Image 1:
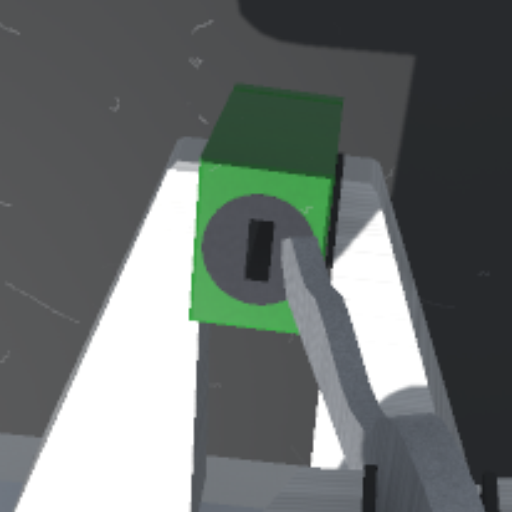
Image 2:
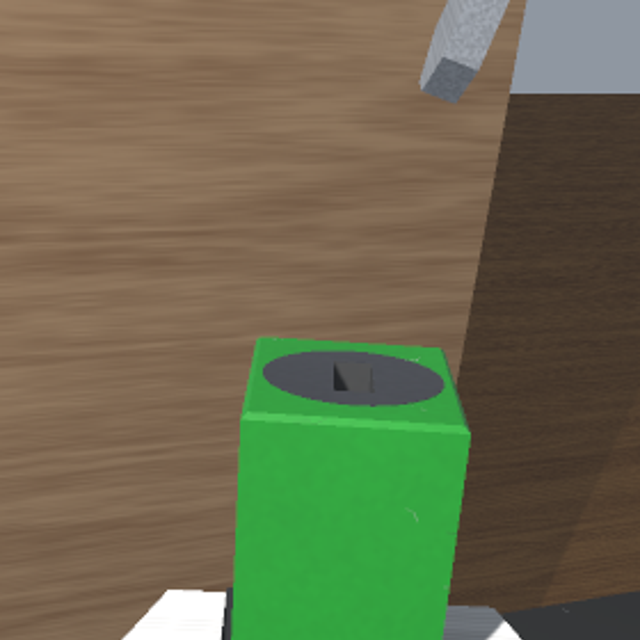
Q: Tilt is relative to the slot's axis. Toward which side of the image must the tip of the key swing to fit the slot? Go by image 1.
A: Right
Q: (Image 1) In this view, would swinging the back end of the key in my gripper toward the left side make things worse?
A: No
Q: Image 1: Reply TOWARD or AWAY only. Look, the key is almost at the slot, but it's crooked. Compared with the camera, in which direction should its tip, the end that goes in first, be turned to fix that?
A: AWAY
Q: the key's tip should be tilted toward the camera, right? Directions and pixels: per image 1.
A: no
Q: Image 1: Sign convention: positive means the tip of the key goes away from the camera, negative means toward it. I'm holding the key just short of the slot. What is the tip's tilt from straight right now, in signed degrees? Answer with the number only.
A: -11
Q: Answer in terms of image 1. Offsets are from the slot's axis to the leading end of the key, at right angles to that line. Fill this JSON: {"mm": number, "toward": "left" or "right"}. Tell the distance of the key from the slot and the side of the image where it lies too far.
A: {"mm": 3.5, "toward": "right"}
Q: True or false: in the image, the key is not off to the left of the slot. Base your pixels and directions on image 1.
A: True
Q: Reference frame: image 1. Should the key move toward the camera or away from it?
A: away
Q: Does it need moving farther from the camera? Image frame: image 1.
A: Yes.
